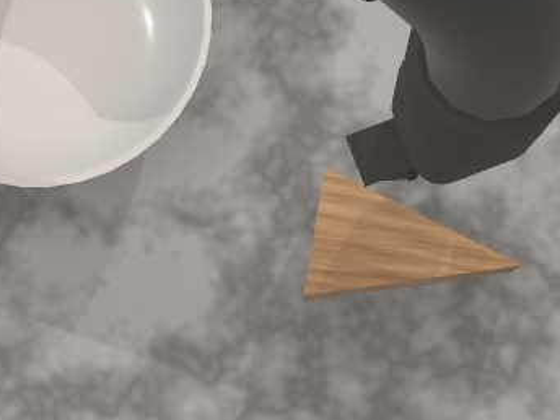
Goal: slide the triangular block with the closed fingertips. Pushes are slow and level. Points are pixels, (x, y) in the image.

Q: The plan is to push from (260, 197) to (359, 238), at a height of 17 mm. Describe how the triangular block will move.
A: It slides along with almost no turn.

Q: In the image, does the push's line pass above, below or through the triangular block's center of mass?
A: Through it

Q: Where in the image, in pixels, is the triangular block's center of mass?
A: (381, 246)

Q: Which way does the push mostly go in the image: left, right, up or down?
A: right
